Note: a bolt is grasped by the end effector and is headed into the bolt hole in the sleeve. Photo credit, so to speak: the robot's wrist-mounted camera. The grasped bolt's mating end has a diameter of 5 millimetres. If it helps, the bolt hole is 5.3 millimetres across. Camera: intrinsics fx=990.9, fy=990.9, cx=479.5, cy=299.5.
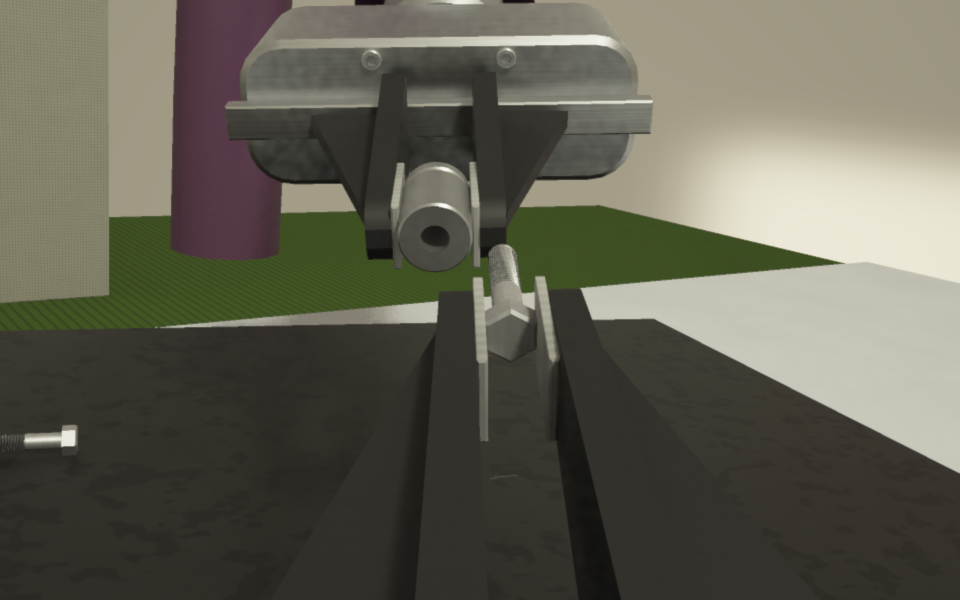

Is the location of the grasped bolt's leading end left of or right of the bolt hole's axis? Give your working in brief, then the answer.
Tip at [502, 256], bolt hole at [434, 239]
Gap along the axis ≈ 8.4 mm
Pushed straight in, it lands at [500, 237]
Its miss has a component of 65.1 px right
Scale that way ≈ 5.57 px/mm
Offset = 65.1 / 5.57 = 11.7 mm
Final answer: Right
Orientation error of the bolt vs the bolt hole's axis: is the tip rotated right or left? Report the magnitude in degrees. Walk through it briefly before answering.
Tip at [502, 256]
20 mm back along its center line: [507, 310]
If it were straight, that would be at [507, 310]
The difference has a component of 0.0 px right
At about 6.49 px/mm, that's 0.0 / 6.49 = 0.0 mm
Its rear end leans asin(0.0 / 20) = 0° that way
Final answer: 0 degrees
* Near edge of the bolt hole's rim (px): [434, 225]
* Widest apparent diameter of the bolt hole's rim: 30 px
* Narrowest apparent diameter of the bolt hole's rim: 27 px
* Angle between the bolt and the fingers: 0 degrees
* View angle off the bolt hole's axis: 23 degrees
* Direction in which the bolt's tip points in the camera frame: [-0.02, -0.45, 0.89]
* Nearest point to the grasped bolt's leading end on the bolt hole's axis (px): [434, 258]
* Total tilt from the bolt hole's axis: 0 degrees
